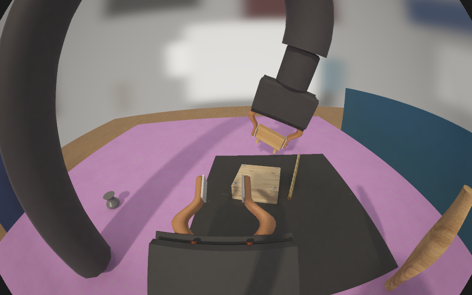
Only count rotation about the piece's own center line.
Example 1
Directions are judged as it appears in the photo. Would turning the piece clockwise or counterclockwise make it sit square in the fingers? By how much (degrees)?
counterclockwise, 17 degrees
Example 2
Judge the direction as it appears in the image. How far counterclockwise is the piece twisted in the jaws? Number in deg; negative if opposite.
-17
